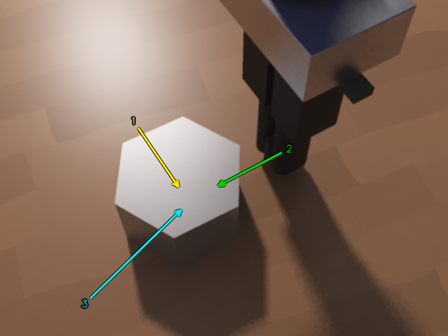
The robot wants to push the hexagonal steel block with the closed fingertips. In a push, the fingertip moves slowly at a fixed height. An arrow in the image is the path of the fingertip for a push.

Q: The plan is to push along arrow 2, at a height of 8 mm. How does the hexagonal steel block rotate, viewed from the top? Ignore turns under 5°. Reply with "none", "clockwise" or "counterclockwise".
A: none
